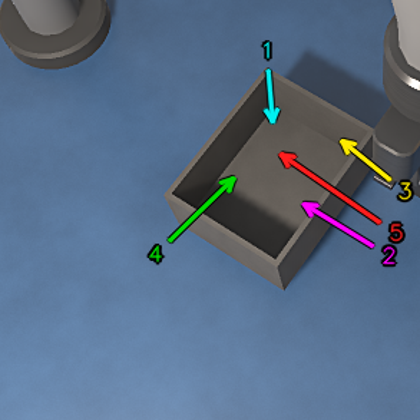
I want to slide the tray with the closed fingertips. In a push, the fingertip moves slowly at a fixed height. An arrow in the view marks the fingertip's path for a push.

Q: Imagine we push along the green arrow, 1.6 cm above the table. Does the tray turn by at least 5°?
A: Yes.
